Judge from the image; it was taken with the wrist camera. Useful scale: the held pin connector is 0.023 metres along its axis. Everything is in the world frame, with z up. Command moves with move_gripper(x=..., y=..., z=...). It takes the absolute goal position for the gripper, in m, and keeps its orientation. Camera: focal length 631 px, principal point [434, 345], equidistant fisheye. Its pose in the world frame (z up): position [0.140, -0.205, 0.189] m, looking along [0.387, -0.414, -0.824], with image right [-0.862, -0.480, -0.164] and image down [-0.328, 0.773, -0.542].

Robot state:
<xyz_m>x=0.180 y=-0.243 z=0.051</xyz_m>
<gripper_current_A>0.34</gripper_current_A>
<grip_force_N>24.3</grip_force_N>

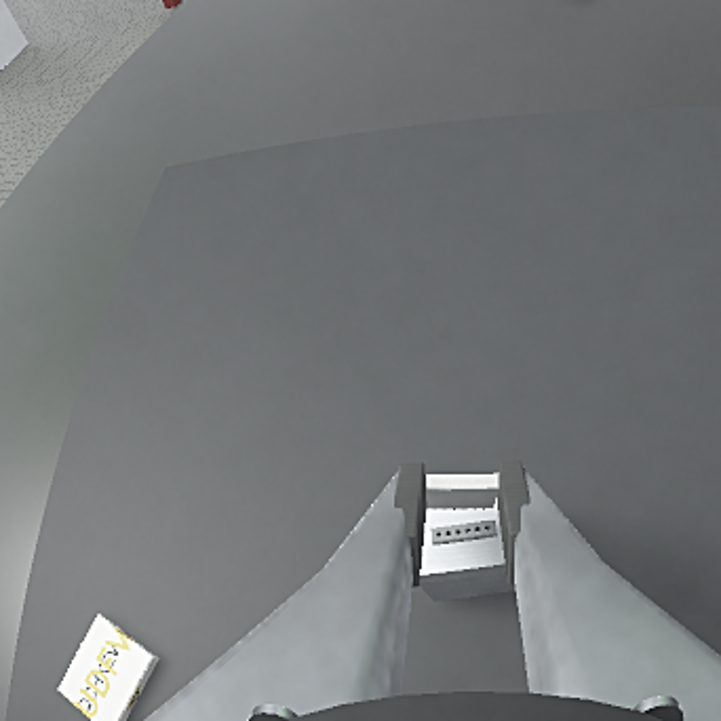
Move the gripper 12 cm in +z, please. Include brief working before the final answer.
Now at x=0.180 y=-0.243 z=0.051
Move by x=0.000 y=0.000 z=0.120
x: 0.180 + 0.000 = 0.180
y: -0.243 + 0.000 = -0.243
z: 0.051 + 0.120 = 0.171
Answer: move_gripper(x=0.180, y=-0.243, z=0.171)
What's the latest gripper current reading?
0.34 A
